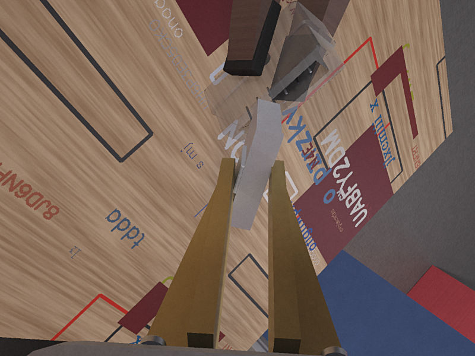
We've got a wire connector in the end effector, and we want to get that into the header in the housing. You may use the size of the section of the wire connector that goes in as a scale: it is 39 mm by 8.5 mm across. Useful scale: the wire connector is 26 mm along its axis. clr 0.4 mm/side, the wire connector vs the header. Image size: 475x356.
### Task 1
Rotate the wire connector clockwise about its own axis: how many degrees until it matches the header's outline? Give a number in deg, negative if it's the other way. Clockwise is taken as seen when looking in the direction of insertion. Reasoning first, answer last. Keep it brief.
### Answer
Across its leading end, its midline runs from [244, 143] to [265, 148]
Matched to the header, that would run from [246, 139] to [262, 152]
So it's rolled about 28° anticlockwise
Answer: 28
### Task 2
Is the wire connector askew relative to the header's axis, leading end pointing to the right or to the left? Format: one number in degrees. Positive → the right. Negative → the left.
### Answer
10
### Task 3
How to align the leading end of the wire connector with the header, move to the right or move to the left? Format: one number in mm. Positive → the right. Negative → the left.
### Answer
16.4
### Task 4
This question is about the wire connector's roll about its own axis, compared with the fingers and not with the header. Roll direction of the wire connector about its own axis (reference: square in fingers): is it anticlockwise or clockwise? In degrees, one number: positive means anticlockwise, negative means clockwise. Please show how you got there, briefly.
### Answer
Across its leading end, its midline runs from [244, 143] to [265, 148]
Square in the fingers, that would run from [243, 145] to [265, 146]
So it's rolled about 13° clockwise
Answer: -13
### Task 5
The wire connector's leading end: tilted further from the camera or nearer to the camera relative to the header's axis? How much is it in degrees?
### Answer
Further, 29°
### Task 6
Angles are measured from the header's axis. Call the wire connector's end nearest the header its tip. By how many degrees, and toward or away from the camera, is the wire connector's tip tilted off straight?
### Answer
29 degrees, away from the camera.
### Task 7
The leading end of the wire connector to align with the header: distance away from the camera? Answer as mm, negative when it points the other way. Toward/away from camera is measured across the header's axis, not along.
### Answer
-8.8
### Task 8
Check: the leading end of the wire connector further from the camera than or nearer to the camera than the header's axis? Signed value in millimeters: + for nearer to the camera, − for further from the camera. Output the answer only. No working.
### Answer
-8.8
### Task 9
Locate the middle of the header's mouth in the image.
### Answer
[282, 101]
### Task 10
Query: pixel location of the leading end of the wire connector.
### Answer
[254, 145]
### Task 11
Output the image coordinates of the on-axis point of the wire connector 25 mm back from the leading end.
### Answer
[253, 181]
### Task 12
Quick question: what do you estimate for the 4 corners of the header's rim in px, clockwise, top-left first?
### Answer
[238, 130], [315, 60], [329, 70], [253, 136]
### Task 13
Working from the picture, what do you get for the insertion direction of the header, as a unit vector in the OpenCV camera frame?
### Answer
[-0.29, -0.80, 0.52]
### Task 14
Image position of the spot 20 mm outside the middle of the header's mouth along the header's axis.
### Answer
[301, 141]
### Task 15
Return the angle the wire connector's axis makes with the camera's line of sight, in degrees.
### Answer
29°
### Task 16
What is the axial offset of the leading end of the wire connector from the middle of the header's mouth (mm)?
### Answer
7.2 mm
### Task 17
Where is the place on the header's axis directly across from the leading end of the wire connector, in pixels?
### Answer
[288, 115]
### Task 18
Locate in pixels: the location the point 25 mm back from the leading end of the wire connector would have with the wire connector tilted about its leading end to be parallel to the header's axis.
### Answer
[276, 198]
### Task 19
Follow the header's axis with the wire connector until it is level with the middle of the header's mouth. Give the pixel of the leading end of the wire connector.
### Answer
[249, 132]
